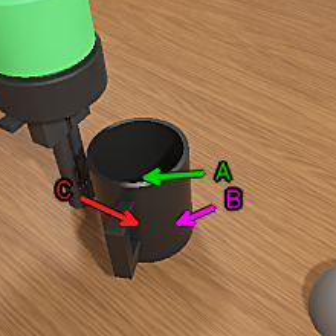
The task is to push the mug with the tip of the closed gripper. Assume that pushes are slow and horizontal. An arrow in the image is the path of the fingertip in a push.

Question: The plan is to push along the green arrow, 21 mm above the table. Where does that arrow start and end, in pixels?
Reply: From (202, 173) to (146, 177)

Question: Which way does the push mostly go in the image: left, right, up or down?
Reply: left

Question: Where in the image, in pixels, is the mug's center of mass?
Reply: (142, 202)

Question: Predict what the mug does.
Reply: It slides, and turns counterclockwise by about 30° (seen from above).
